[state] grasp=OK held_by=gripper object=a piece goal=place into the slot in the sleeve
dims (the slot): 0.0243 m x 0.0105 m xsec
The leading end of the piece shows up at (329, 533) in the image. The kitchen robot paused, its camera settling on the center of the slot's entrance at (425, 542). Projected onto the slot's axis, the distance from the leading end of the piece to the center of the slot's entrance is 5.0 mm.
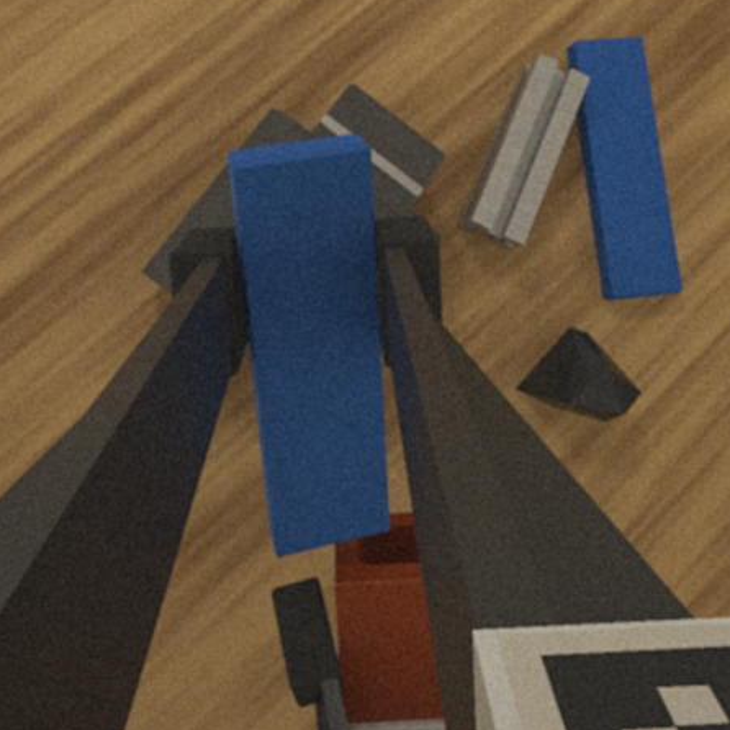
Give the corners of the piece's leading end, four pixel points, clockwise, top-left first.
(273, 535), (377, 510), (386, 531), (279, 558)
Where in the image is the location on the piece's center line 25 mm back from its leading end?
(320, 415)
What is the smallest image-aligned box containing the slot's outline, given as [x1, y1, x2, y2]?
[357, 521, 497, 565]
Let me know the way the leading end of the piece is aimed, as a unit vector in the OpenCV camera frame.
[0.06, 0.93, 0.36]
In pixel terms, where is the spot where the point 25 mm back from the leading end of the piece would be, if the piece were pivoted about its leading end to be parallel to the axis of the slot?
(321, 405)
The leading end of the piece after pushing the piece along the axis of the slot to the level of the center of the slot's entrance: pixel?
(331, 558)
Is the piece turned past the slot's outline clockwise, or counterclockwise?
counterclockwise
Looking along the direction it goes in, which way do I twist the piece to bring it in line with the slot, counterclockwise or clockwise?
Twist it 14° clockwise.
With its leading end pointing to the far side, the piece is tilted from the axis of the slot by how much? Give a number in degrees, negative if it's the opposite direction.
7
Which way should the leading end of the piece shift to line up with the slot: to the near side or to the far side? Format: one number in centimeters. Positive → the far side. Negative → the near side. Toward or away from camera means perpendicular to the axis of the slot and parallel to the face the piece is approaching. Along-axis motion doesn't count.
0.3
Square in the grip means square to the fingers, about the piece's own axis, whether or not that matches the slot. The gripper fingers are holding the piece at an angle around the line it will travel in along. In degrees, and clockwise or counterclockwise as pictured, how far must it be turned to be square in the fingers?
14 degrees, clockwise
